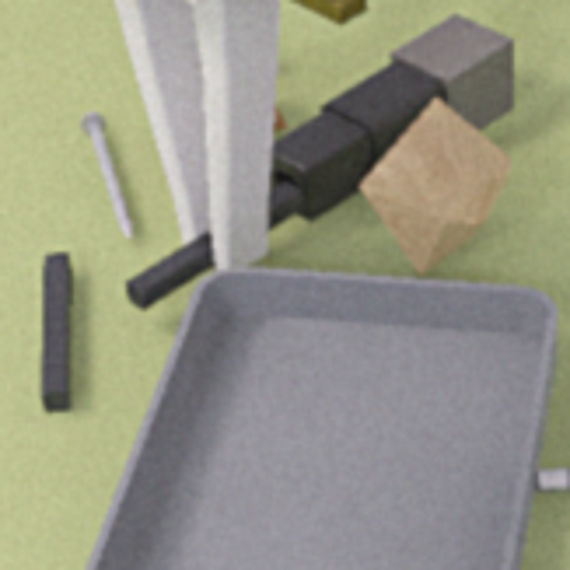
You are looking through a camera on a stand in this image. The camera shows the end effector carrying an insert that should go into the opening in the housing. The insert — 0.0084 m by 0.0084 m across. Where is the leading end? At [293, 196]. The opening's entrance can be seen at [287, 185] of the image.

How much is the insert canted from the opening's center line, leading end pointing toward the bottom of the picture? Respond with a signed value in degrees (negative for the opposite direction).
0
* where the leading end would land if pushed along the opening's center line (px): [298, 193]
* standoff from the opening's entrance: 1.9 mm
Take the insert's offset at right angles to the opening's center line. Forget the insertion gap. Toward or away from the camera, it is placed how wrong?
Too much toward the camera
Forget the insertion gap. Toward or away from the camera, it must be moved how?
Away from the camera
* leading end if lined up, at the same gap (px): [282, 188]
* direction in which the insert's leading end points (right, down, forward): [0.67, -0.56, 0.49]
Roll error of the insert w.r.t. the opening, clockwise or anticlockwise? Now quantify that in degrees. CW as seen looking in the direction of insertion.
Hard to tell from this view: probably between 51° clockwise and 7° anticlockwise. I'd look again from closer, or from another side.
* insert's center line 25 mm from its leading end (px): [236, 232]
